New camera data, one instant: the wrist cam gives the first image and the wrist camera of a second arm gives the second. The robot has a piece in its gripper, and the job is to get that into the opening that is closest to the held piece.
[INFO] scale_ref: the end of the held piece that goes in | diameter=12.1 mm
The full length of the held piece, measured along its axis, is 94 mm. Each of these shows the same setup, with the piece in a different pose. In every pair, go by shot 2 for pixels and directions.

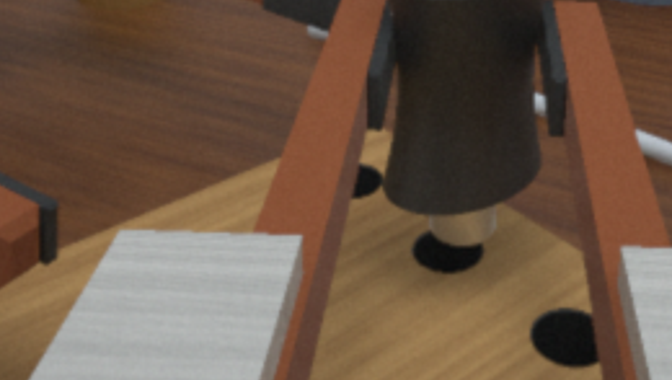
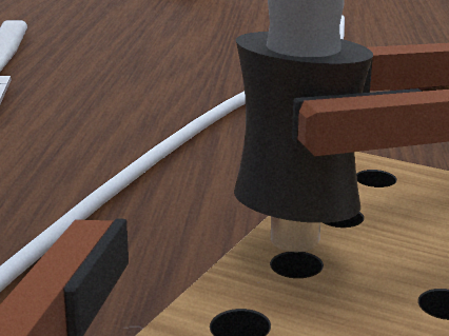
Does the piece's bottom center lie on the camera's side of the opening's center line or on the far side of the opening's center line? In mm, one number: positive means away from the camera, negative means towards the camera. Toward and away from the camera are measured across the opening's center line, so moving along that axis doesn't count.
2.3

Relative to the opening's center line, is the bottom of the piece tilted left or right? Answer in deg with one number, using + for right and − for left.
0

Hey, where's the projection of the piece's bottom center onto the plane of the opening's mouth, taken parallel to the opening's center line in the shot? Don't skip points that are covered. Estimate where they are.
(294,259)

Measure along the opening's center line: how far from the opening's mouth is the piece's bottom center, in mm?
5.4 mm

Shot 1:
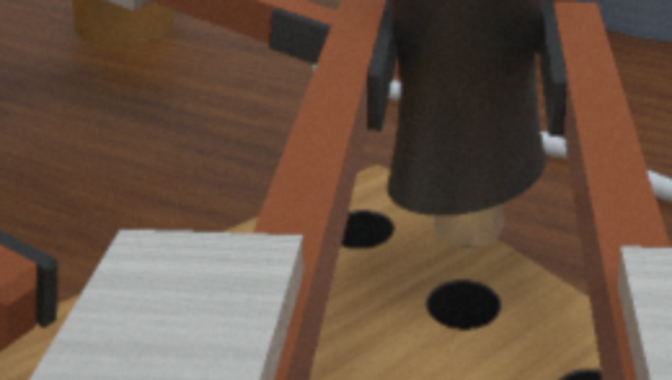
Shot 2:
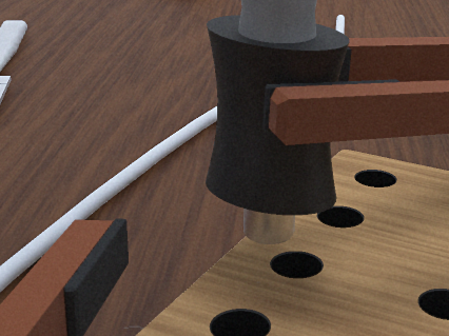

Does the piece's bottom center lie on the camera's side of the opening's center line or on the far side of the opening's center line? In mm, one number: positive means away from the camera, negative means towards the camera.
-2.3

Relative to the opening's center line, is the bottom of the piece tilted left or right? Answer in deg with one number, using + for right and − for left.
-1

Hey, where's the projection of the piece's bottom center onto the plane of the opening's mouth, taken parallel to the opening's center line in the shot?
(267,268)

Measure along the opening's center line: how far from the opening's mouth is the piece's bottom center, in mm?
10.0 mm
